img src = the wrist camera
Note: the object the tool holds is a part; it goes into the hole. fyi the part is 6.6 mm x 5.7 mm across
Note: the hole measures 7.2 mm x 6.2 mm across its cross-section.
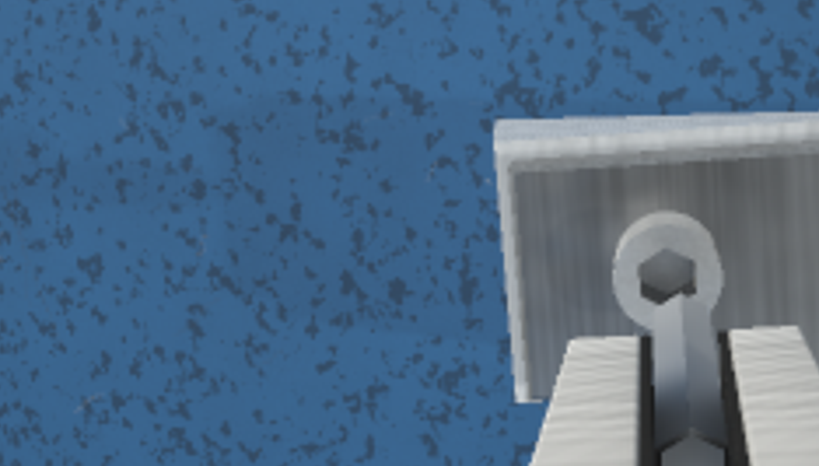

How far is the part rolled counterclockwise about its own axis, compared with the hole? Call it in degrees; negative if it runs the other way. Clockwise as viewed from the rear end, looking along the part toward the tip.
0

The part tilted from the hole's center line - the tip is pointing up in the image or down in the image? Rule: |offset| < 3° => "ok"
up

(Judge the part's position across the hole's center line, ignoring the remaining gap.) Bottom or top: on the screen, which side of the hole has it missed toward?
bottom
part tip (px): (681, 322)
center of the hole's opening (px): (667, 278)
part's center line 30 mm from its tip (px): (690, 432)
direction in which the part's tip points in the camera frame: [0.03, -0.28, 0.96]

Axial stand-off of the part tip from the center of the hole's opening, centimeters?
Hard to tell when looking along the axis: about 0.40 to 2.10 cm. A side view would settle it.
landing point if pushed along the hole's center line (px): (679, 295)
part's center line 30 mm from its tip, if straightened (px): (689, 409)
